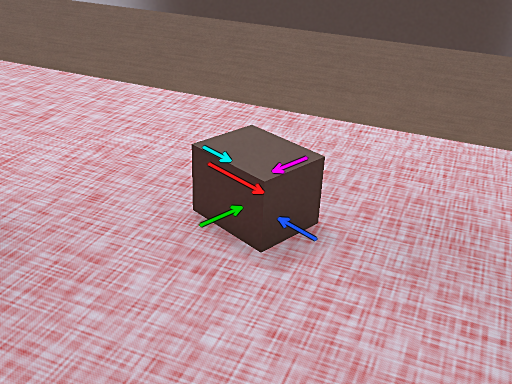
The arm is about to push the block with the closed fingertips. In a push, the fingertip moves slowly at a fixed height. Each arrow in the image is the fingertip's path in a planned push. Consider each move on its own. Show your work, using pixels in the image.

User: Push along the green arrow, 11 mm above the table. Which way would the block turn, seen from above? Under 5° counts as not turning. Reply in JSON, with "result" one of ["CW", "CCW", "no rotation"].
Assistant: Center of mass: (256, 184)
Path: (201, 225) to (240, 207)
The line of the push goes through the center of mass.
That leaves almost no lever to turn it.
Answer: {"result": "no rotation"}

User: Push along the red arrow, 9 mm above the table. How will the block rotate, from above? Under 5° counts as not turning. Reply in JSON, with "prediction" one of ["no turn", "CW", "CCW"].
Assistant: Center of mass: (256, 184)
Path: (209, 164) to (262, 192)
Looking along the push, its line passes 14 mm left of the center of mass.
Pushing on the left turns it clockwise.
Answer: {"prediction": "CW"}
